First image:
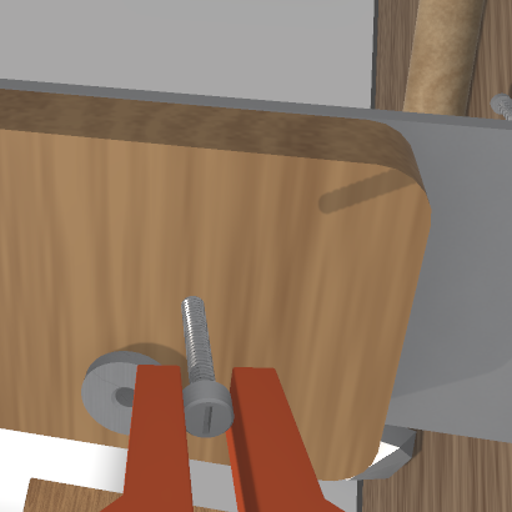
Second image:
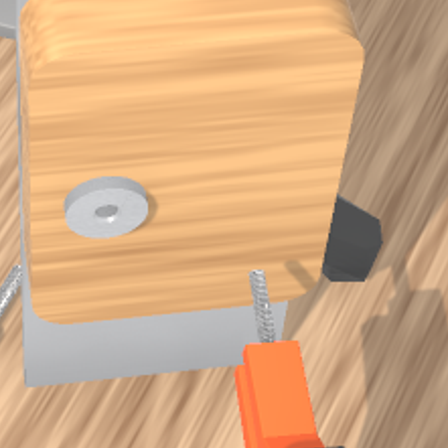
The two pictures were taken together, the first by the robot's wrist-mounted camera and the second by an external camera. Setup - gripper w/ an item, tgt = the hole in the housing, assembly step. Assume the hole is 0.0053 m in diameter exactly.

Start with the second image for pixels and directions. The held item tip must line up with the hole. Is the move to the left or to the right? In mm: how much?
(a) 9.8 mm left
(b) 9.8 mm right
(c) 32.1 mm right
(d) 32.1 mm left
d
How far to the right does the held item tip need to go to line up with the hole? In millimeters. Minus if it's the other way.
-32.1
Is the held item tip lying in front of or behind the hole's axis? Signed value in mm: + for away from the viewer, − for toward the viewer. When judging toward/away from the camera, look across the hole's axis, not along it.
19.1
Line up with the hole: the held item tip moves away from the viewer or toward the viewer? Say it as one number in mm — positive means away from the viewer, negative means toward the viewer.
-19.1
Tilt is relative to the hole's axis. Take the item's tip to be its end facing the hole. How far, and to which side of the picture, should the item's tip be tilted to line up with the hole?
3° to the left
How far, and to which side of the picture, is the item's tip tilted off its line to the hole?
3° to the right
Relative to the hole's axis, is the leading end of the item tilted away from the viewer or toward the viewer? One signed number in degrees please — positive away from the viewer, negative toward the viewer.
-11
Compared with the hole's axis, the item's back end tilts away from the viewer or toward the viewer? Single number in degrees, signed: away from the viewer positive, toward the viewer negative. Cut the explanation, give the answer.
11
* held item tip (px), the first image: (192, 304)
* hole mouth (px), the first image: (127, 399)
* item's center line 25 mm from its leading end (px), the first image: (206, 410)
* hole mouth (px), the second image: (107, 213)
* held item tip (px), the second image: (256, 272)
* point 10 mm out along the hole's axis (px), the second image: (112, 248)
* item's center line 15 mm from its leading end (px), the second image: (266, 331)
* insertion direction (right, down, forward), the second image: [-0.13, -0.74, 0.66]
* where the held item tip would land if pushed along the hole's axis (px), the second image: (246, 232)
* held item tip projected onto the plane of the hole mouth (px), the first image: (200, 267)
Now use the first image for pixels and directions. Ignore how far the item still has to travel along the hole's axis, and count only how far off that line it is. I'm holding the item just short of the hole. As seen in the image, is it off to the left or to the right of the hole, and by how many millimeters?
To the right, 7.4 mm
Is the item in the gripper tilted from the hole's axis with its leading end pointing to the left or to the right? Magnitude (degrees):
left, 12°
